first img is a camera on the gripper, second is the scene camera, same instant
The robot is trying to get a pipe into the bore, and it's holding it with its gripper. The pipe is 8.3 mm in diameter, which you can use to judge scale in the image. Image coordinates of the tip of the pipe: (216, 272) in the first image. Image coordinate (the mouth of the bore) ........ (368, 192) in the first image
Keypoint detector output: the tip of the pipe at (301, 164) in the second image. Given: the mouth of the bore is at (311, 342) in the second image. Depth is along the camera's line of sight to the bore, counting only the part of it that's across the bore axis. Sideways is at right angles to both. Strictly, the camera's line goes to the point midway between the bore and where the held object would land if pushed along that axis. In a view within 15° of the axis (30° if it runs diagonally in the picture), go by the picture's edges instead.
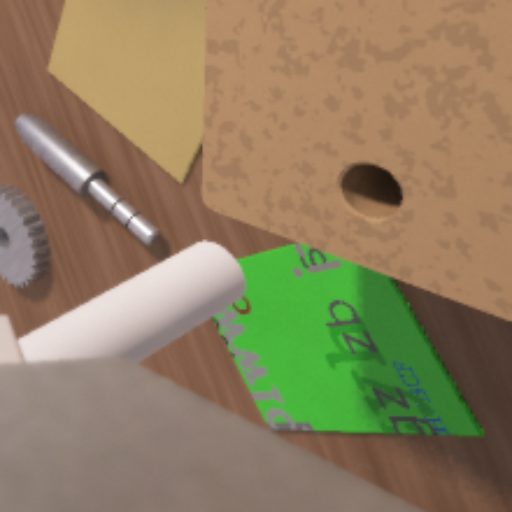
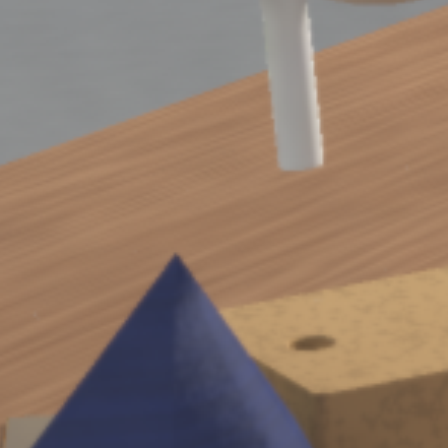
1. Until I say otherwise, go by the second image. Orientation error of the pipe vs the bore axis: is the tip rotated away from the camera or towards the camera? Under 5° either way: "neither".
neither
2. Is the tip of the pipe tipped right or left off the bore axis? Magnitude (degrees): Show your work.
Tip at (301, 164)
30 mm back along its center line: (284, 7)
If it were straight, that would be at (292, 5)
The difference has a component of 8.1 px left
At about 5.55 px/mm, that's 8.1 / 5.55 = 1.5 mm
Its back end leans asin(1.5 / 30) = 3° that way, so its tip points right
=> Right, 3°
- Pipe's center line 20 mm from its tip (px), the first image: (98, 340)
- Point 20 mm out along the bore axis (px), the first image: (287, 234)
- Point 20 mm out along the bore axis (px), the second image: (305, 240)
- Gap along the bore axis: 34.8 mm
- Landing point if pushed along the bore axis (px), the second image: (311, 342)
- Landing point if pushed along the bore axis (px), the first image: (369, 192)
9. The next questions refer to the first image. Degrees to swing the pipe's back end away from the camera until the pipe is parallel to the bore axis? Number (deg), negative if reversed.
-2
